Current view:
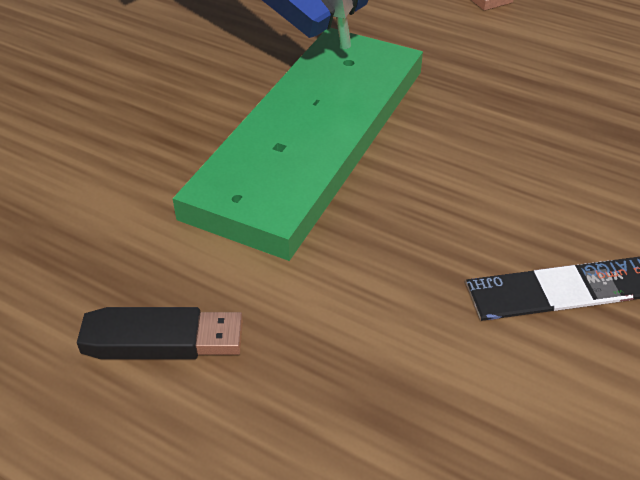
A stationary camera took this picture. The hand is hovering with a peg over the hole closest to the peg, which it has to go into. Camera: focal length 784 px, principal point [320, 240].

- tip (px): [346, 46]
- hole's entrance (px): [348, 63]
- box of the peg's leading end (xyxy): [340, 42, 351, 49]
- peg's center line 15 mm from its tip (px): [340, 14]
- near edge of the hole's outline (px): [348, 66]
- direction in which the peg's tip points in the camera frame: [0.15, 0.59, 0.79]
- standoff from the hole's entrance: 7.1 mm
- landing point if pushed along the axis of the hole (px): [345, 61]
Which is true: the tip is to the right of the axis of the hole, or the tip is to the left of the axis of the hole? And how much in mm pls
1.2 mm left
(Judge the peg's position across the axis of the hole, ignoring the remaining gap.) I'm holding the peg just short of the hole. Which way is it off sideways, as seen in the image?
Left.
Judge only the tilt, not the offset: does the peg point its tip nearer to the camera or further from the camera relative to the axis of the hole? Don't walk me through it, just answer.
further
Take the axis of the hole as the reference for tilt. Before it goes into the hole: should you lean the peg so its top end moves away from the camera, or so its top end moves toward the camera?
away
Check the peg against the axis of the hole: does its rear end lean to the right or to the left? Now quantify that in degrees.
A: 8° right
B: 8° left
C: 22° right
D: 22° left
B
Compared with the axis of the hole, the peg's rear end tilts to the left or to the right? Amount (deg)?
8° left
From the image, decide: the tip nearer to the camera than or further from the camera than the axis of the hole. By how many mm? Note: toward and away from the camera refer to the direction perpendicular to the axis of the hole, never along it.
0.7 mm further
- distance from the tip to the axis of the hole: 1.4 mm
